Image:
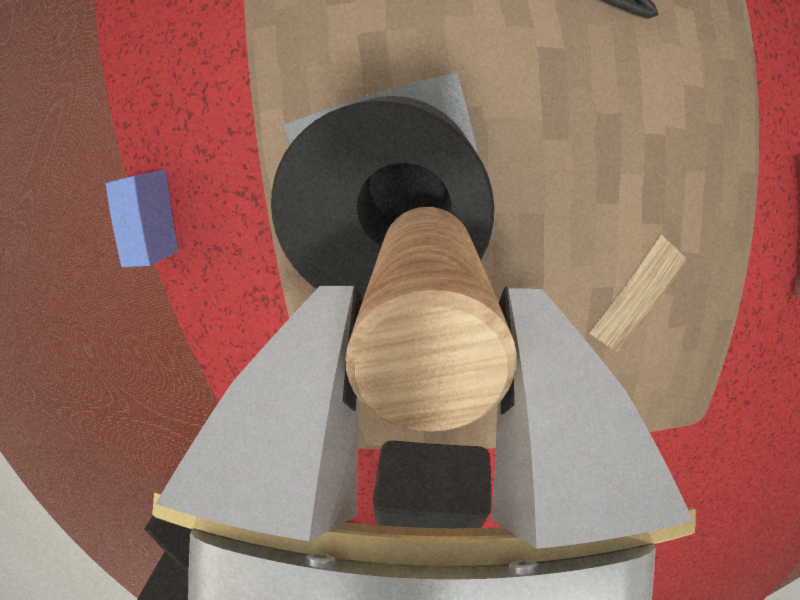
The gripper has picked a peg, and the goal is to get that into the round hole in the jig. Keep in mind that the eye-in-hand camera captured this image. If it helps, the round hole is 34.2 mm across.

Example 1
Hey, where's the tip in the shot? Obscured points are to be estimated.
[427, 248]
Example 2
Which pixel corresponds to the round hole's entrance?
[403, 209]
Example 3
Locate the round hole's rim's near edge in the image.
[407, 163]
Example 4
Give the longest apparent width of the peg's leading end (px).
76
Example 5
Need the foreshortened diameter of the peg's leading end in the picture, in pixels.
72
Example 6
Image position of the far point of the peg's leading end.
[423, 283]
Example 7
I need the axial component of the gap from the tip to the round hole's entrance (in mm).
6
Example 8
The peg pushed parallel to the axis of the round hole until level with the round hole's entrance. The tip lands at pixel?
[427, 242]
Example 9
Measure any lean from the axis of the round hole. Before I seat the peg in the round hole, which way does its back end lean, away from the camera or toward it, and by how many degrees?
Toward the camera, by 8 degrees.
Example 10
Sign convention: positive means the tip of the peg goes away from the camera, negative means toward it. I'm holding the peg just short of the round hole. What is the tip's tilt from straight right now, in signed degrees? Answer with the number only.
8
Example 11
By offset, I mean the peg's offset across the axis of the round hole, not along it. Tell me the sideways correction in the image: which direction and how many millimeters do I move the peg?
Left, 10 mm
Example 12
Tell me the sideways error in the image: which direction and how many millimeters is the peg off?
Right, 10 mm
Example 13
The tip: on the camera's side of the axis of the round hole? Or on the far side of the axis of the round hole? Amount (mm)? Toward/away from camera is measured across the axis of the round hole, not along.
12 mm to the far side
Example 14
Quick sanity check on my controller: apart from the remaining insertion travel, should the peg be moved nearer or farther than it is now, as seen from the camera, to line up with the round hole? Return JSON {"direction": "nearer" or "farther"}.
{"direction": "nearer"}
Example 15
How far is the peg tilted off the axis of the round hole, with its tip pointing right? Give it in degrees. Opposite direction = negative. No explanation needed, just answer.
0
